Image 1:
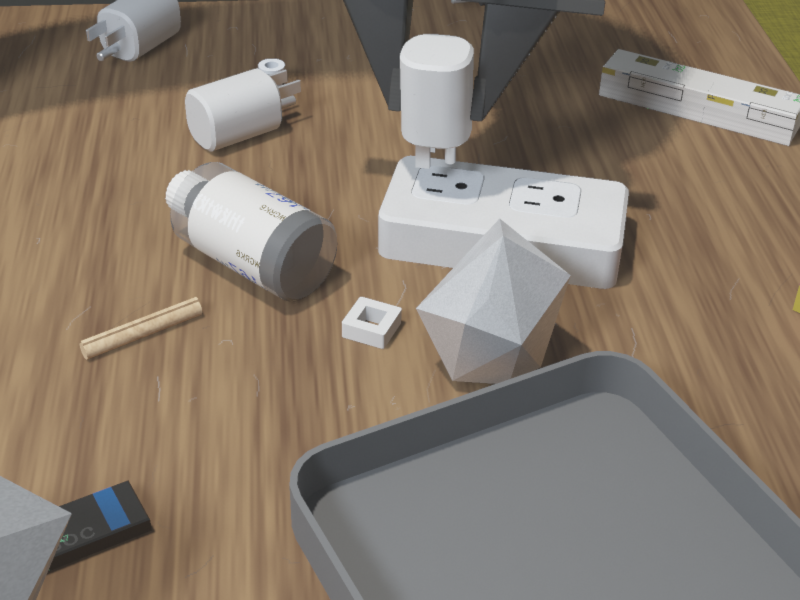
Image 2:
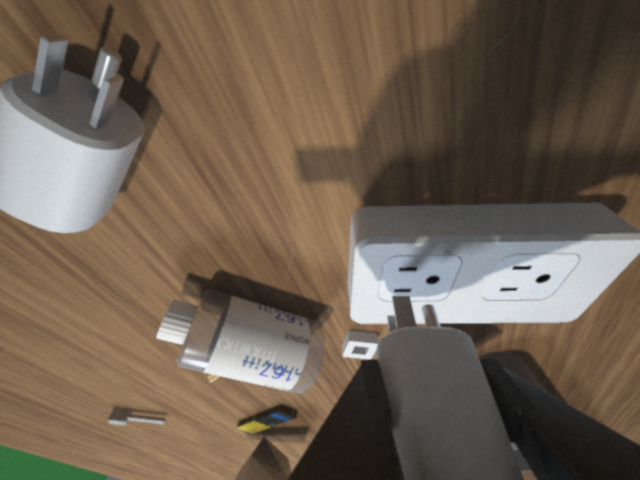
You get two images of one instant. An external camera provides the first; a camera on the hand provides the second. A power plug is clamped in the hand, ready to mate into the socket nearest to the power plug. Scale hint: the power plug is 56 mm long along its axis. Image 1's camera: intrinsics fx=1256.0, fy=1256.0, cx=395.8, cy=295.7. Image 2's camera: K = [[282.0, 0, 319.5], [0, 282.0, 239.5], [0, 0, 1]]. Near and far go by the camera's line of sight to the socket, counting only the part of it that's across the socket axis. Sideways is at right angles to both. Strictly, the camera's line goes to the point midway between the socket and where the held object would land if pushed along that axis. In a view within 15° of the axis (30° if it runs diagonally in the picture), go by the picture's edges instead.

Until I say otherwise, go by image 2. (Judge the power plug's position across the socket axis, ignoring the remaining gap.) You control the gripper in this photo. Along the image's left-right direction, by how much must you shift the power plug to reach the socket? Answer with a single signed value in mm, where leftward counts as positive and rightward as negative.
-5 mm
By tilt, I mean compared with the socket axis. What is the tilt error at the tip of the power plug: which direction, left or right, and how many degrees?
Right, 3°
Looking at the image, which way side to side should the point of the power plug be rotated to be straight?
Left
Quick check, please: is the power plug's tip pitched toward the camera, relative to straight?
Yes
